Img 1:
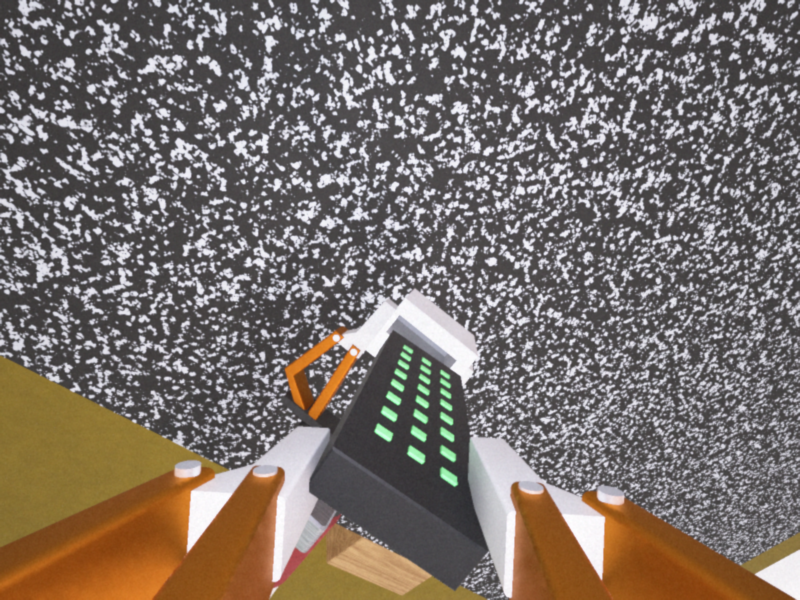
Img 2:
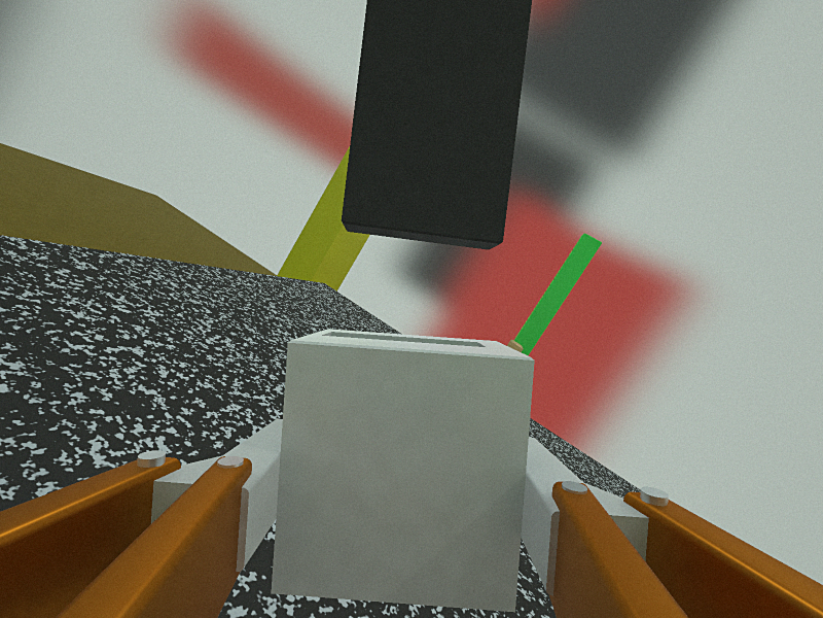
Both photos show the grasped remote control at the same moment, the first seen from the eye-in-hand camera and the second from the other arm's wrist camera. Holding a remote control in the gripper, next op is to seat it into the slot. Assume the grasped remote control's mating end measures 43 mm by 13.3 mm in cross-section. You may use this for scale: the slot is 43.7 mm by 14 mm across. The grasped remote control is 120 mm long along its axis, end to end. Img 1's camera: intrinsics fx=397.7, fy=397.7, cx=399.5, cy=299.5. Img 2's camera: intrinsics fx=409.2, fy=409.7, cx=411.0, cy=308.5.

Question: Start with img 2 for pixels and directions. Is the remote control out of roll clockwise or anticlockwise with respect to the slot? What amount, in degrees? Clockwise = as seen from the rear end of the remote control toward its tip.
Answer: anticlockwise, 4 deg
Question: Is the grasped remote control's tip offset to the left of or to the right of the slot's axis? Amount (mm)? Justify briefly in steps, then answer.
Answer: Tip at [420, 237], slot at [404, 339]
Gap along the axis ≈ 28.6 mm
Pushed straight in, it lands at [413, 339]
Its miss has a component of 9.1 px to the right
Scale that way ≈ 3.57 px/mm
Offset = 9.1 / 3.57 = 2.5 mm
Answer: right, 2.5 mm
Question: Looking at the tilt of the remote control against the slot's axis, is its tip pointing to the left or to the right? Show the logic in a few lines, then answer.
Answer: Tip at [420, 237]
50 mm back along its center line: [442, 58]
If it were straight, that would be at [433, 56]
The difference has a component of 8.4 px to the right
At about 3.6 px/mm, that's 8.4 / 3.6 = 2.3 mm
Its rear end leans asin(2.3 / 50) = 3° that way, so its tip points to the left
Answer: left
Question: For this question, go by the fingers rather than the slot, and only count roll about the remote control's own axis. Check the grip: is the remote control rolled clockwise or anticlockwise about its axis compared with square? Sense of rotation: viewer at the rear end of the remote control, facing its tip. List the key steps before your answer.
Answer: Across its tip, its midline runs from [345, 227] to [494, 247]
Square in the fingers, that would run from [353, 221] to [475, 250]
So it's rolled about 31° clockwise
Answer: clockwise
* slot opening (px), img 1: [421, 346]
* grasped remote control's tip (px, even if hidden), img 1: [420, 362]
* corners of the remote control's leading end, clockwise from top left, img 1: [393, 330], [459, 375], [446, 393], [380, 349]
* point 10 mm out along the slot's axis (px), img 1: [419, 350]
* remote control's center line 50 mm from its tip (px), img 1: [413, 400]
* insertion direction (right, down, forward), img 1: [0.14, -0.13, 0.98]
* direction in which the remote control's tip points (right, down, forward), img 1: [0.10, -0.15, 0.98]
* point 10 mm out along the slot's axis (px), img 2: [406, 303]
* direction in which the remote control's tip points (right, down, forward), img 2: [-0.12, 0.99, 0.01]
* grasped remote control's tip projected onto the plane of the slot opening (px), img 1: [424, 348]
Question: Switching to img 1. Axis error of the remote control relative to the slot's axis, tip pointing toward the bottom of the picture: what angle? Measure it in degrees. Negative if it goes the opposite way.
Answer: -1
